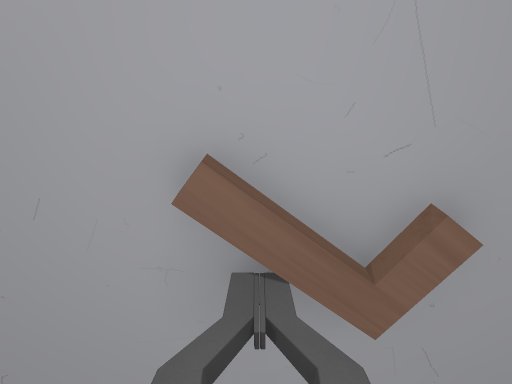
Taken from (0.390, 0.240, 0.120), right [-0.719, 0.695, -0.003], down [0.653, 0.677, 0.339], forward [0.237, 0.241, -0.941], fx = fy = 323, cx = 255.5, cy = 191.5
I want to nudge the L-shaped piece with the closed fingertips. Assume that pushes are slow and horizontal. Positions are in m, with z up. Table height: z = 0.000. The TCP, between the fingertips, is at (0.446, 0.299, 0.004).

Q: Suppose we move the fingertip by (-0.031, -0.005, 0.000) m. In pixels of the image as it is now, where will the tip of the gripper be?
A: (307, 228)

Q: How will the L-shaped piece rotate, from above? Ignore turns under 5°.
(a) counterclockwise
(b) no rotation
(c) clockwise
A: c
